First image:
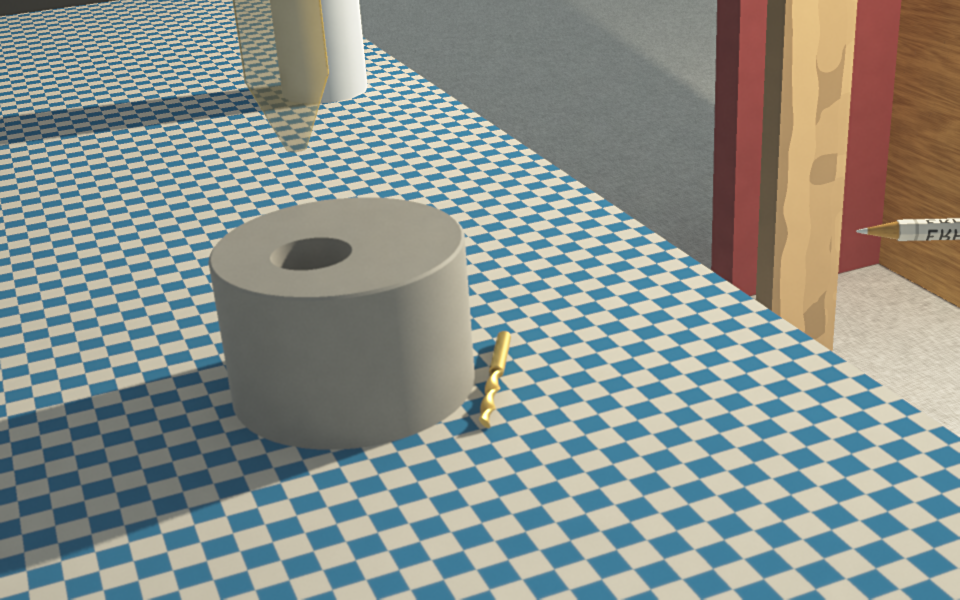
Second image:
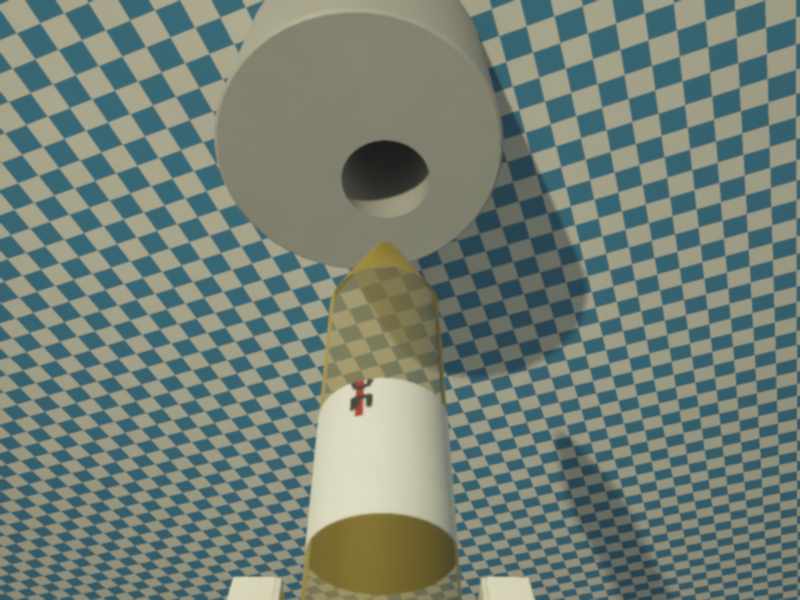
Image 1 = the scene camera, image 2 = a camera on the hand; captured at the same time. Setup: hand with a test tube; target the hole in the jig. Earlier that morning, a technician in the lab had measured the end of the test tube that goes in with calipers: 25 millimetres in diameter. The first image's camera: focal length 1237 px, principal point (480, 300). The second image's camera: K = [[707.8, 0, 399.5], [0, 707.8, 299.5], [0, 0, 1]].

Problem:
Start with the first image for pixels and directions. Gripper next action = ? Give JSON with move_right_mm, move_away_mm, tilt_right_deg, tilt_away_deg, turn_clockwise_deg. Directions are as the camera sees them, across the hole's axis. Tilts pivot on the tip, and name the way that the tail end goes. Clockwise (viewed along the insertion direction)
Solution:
{"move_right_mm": 0.3, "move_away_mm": 0.0, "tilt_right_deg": 0, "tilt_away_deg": 0, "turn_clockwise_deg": 0}
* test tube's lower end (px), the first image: (296, 148)
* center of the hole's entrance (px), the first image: (311, 253)
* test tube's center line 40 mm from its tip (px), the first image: (279, 17)
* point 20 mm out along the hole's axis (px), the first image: (303, 194)
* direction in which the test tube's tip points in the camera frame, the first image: [0.06, 0.90, 0.43]
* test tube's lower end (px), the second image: (384, 251)
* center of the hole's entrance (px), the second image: (385, 180)
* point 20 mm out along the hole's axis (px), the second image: (385, 218)
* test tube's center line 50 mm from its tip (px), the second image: (383, 398)
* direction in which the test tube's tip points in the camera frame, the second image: [-0.01, -0.64, 0.77]
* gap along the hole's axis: 34.7 mm
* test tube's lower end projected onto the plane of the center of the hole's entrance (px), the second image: (385, 181)
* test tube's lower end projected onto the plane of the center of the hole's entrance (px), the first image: (310, 253)
